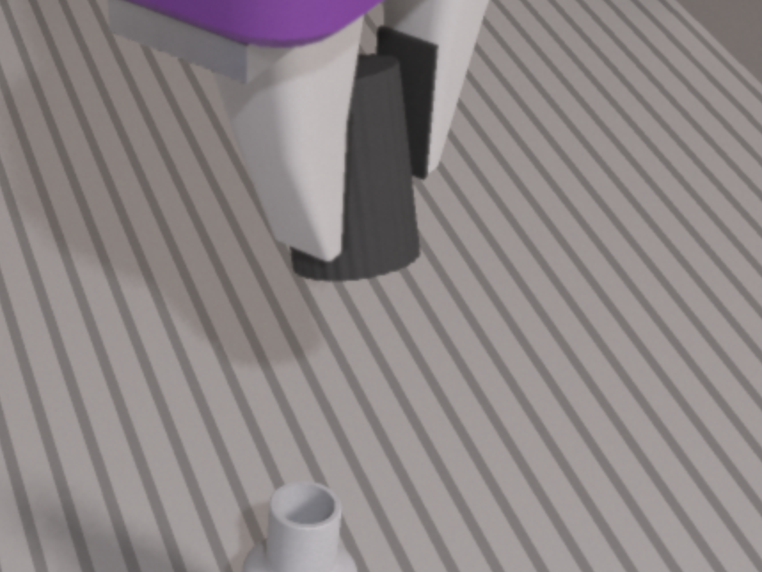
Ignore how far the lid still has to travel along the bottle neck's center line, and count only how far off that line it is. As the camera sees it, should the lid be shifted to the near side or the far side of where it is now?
the near side

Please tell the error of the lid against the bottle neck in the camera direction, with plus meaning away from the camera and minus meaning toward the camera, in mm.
+2 mm

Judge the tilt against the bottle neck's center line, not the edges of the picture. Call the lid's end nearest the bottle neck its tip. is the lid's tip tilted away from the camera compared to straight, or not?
no

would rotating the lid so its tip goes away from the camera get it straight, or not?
yes

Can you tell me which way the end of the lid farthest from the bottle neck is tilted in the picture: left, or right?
Left

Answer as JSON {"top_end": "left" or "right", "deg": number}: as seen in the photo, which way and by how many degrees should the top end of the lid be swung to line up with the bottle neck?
{"top_end": "right", "deg": 12}

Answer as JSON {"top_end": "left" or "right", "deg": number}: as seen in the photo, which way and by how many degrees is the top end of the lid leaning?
{"top_end": "left", "deg": 12}

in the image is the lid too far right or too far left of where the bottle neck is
too far right
